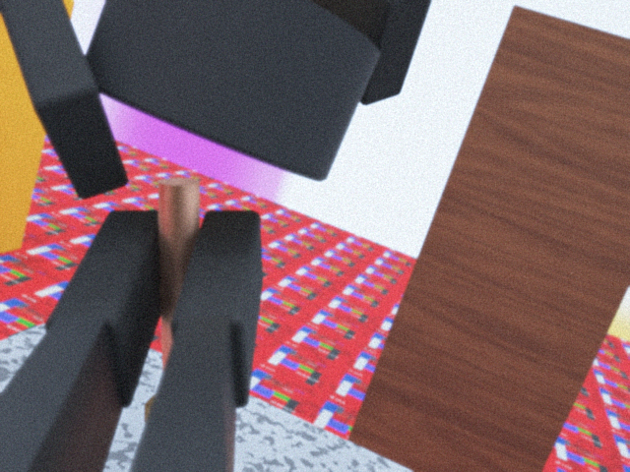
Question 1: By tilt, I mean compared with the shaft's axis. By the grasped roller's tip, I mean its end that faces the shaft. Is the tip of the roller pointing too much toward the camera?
Yes
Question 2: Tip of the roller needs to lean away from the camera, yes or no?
Yes
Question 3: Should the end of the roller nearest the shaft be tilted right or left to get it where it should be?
right
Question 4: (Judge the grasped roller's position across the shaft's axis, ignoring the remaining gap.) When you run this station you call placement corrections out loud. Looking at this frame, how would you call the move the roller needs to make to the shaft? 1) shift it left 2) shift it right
1
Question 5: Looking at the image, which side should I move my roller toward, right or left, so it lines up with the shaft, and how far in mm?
Left, 4 mm
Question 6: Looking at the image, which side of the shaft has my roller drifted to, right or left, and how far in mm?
Right, 4 mm
